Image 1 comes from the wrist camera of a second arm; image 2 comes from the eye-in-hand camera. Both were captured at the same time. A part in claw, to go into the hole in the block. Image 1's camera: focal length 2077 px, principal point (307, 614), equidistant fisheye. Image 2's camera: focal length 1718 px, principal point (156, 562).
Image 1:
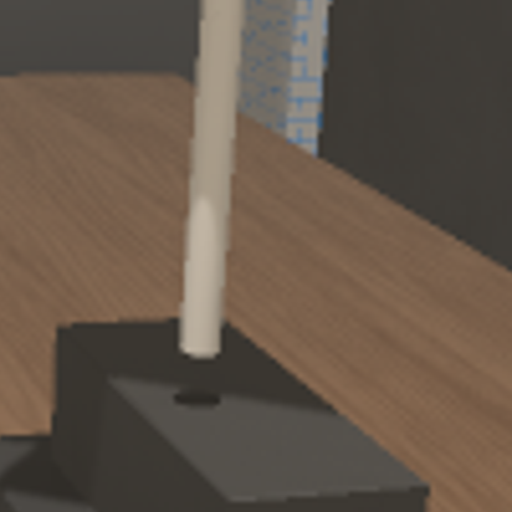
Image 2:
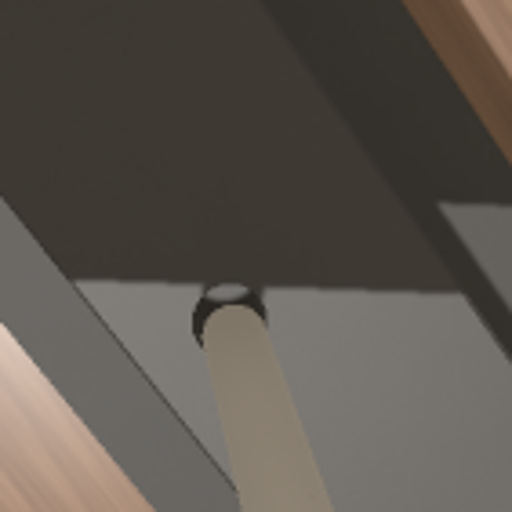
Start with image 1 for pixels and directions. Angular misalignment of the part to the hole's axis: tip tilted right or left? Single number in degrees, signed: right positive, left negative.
0.0
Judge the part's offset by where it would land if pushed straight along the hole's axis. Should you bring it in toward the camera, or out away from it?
In toward the camera
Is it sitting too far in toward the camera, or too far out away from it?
Too far out away from it
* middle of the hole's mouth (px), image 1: (196, 399)
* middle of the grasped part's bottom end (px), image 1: (200, 349)
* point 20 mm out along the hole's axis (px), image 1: (204, 280)
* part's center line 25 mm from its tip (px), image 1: (209, 198)
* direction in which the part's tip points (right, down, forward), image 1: [-0.08, 0.91, 0.41]
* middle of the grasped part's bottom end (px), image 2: (234, 336)
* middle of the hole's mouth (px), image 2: (229, 322)
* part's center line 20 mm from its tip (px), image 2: (251, 394)
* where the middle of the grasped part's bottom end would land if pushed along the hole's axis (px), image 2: (228, 315)
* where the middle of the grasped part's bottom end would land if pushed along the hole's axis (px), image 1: (197, 397)
